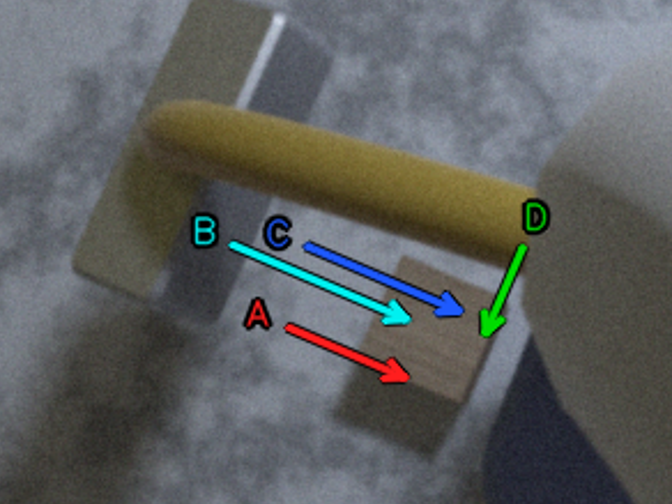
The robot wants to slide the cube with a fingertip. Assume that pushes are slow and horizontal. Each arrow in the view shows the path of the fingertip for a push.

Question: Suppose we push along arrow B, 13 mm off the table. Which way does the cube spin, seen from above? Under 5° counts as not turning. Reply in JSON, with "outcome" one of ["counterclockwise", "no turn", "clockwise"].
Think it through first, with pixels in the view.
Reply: The push goes from (232, 244) to (405, 319).
In the view, it goes mostly right.
The center of mass is at (435, 332).
The push's line passes through the center of mass.
Pushing right, through the center of mass, slides it with almost no turn.
Answer: {"outcome": "no turn"}
